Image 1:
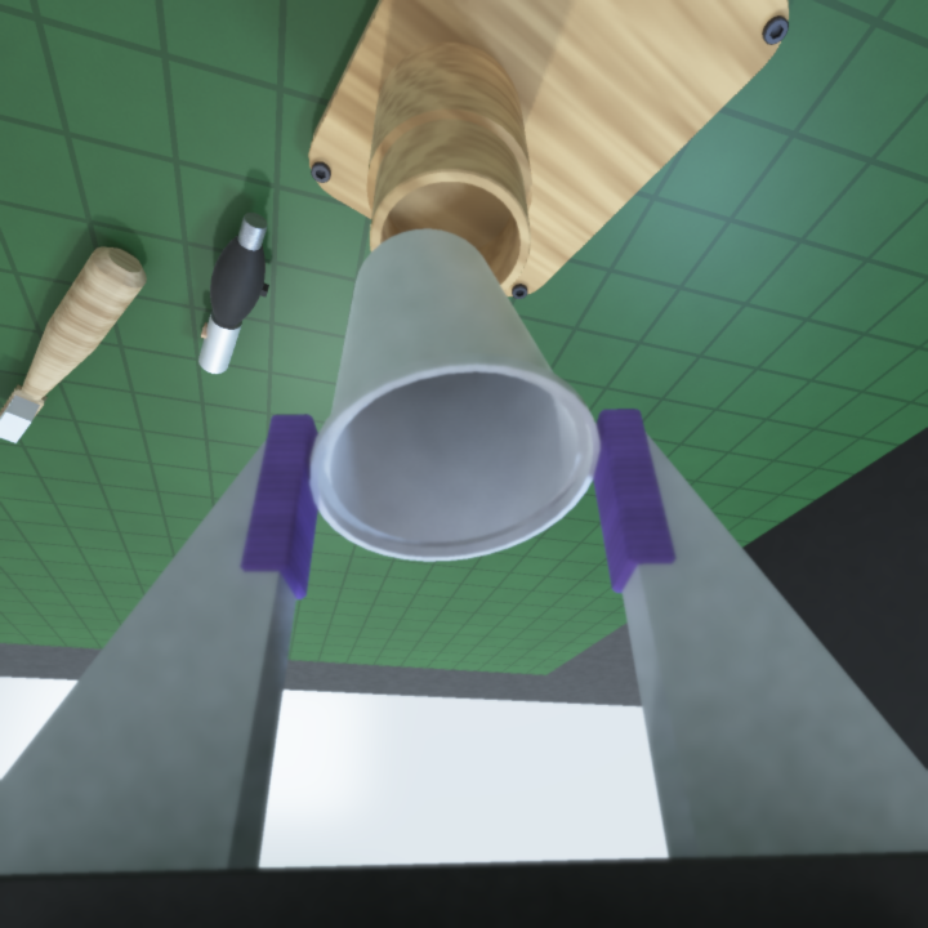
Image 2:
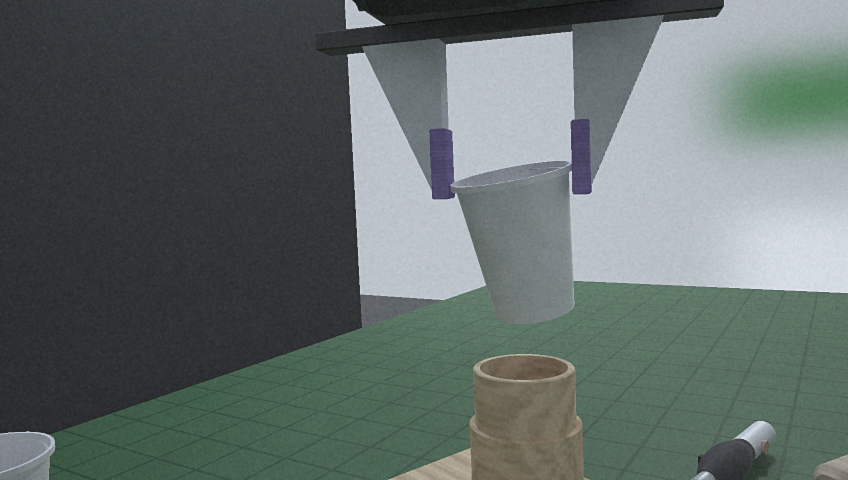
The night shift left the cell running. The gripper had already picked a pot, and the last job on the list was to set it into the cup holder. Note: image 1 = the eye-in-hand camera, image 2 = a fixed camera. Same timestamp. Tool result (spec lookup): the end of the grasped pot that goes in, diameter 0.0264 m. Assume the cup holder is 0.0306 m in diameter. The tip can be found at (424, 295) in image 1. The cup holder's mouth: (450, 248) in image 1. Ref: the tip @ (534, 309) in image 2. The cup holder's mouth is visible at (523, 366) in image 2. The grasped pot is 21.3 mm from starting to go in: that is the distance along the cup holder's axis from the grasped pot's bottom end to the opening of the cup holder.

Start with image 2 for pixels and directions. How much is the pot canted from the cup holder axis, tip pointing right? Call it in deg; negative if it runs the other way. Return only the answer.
8
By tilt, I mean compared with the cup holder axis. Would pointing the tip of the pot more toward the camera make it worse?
No
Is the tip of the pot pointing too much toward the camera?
No
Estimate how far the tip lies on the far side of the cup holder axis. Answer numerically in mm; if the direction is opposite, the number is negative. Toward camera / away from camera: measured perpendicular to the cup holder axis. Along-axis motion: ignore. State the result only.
-5.4
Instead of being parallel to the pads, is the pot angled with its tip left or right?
right
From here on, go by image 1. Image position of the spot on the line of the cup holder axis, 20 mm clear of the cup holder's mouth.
(451, 310)
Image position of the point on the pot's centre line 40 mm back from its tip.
(452, 443)
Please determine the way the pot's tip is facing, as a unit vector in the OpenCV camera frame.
[-0.14, -0.73, 0.67]
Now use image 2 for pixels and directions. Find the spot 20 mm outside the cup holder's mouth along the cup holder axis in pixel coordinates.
(521, 310)
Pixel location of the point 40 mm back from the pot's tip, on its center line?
(514, 194)
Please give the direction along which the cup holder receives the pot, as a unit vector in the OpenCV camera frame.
[0.04, 1.00, 0.09]
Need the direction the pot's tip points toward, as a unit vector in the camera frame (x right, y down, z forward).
[0.20, 0.96, 0.19]
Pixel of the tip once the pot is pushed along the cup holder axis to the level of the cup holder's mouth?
(536, 371)
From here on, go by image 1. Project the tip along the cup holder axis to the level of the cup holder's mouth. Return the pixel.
(426, 228)
